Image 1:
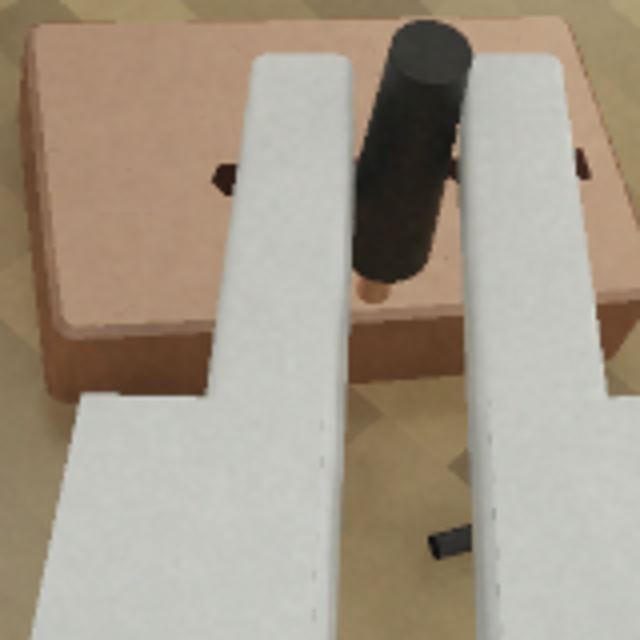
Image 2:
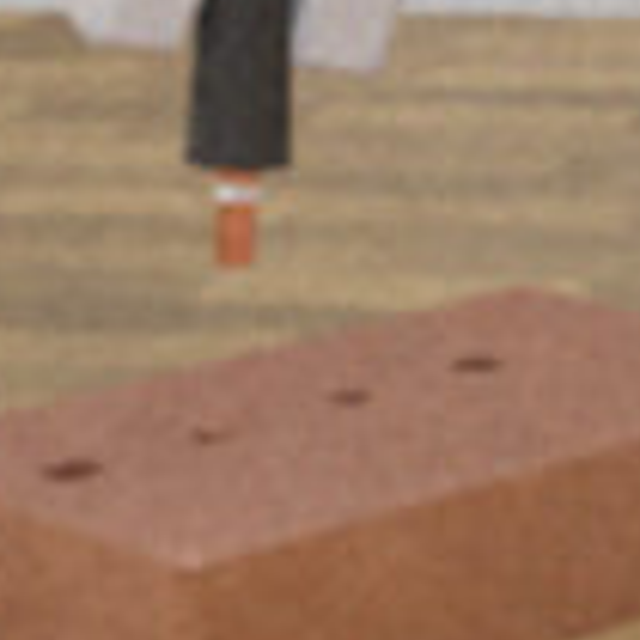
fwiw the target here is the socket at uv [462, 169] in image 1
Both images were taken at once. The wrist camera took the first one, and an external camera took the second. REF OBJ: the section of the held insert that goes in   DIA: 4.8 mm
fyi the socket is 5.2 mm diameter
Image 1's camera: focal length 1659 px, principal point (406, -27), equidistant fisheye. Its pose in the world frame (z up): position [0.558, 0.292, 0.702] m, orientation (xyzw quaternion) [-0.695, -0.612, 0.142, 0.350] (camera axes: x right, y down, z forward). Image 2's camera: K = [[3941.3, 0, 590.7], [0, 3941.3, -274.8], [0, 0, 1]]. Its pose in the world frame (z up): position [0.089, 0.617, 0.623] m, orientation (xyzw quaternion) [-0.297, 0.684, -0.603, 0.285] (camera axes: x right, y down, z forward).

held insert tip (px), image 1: (372, 290)
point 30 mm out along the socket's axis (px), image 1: (517, 47)
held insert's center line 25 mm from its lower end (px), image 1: (398, 184)
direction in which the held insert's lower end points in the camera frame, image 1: [-0.15, 0.68, 0.72]
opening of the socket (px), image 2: (214, 433)
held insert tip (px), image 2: (233, 263)
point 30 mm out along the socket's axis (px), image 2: (202, 156)
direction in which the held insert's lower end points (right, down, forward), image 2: [-0.05, 1.00, 0.07]
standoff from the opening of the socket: 10 mm
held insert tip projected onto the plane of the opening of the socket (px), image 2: (237, 347)
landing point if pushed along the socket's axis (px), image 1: (357, 325)
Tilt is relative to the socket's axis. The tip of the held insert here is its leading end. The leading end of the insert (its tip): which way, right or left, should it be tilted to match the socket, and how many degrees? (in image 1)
Left, 5°
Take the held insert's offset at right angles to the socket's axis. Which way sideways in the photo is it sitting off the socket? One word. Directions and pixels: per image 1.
left
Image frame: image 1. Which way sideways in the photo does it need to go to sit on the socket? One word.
right
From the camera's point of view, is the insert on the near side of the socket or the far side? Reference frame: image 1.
The near side.
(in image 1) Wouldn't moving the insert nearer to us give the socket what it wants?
No
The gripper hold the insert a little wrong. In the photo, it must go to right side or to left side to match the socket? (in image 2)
Left side
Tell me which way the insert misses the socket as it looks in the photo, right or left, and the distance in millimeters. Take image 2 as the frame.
Right, 3 millimeters
